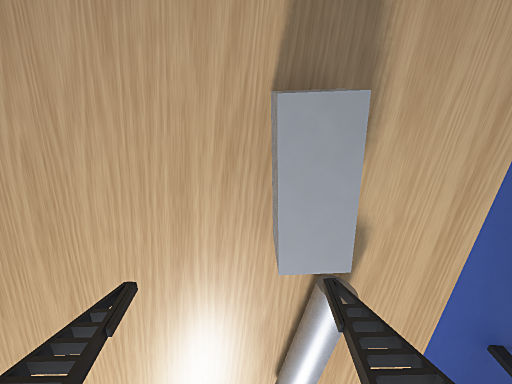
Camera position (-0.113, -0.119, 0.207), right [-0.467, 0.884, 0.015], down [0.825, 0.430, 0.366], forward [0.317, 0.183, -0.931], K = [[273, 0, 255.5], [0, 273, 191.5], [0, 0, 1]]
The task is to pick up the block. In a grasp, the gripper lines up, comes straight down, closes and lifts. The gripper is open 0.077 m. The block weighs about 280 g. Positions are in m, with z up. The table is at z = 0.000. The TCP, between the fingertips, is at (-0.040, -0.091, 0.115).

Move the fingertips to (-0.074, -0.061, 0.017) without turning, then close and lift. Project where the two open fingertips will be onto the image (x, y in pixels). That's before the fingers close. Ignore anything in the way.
(245, 175) and (350, 173)

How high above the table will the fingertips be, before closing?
0.017 m

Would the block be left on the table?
No

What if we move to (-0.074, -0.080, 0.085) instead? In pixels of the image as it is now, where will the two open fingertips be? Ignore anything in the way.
(207, 201) and (364, 199)

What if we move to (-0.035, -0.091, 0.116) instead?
(133, 295) and (315, 291)

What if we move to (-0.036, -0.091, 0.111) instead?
(138, 285) and (315, 282)

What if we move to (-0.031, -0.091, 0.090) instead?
(150, 265) and (300, 262)

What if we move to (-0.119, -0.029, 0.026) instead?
(318, 143) and (432, 142)

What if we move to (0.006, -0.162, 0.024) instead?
(72, 209) and (177, 207)

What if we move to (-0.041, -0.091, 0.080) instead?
(164, 238) and (307, 236)

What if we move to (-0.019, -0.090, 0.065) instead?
(160, 255) and (285, 253)
